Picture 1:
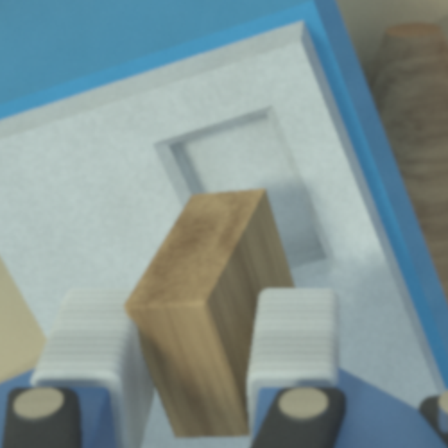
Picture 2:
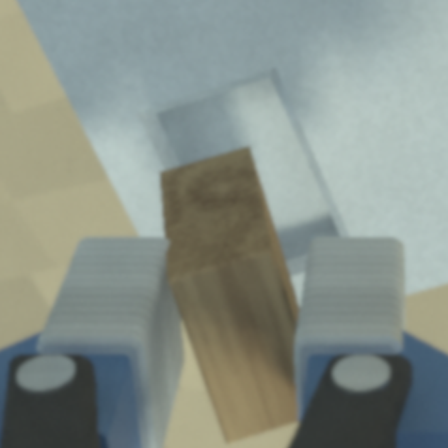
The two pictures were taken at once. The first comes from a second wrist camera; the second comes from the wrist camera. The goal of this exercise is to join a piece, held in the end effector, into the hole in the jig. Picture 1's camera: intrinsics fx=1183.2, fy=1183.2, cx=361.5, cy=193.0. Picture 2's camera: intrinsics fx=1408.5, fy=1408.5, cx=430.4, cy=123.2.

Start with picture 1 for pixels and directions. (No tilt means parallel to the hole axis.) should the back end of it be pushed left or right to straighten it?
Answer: right
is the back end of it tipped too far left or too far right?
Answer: left
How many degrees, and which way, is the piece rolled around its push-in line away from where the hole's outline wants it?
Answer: 7° clockwise.
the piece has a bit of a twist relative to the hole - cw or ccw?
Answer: cw
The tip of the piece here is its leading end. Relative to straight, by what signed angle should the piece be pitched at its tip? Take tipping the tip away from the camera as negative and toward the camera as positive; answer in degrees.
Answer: -7°
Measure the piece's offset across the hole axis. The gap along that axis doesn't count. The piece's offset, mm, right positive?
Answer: 1 mm
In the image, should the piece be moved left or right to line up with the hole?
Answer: Left
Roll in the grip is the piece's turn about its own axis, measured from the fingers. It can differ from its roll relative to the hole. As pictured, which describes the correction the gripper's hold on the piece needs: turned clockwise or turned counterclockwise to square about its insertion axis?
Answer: It needs to be turned clockwise.
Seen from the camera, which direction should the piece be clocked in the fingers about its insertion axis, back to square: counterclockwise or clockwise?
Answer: clockwise
